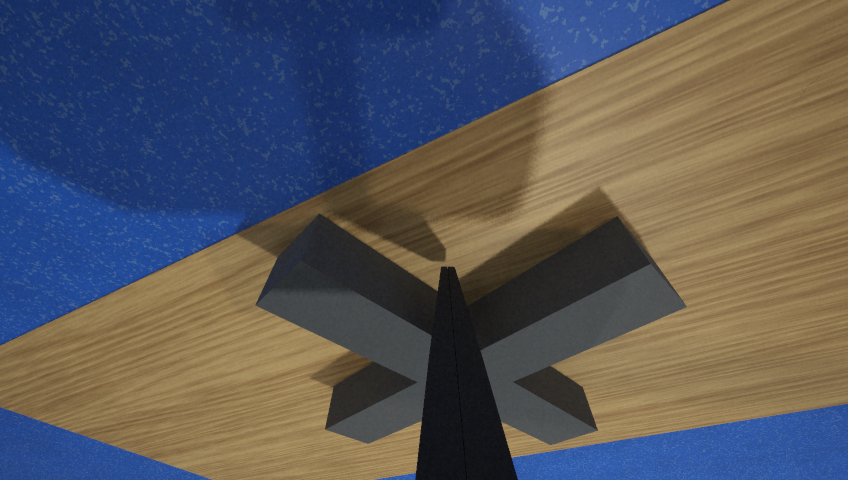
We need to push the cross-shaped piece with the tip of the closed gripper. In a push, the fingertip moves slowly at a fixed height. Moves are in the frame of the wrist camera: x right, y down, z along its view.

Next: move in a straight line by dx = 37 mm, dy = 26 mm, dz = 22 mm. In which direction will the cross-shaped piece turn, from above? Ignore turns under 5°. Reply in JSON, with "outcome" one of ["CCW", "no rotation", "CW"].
{"outcome": "CW"}

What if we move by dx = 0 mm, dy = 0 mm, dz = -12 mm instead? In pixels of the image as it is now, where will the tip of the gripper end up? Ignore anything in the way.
(449, 274)
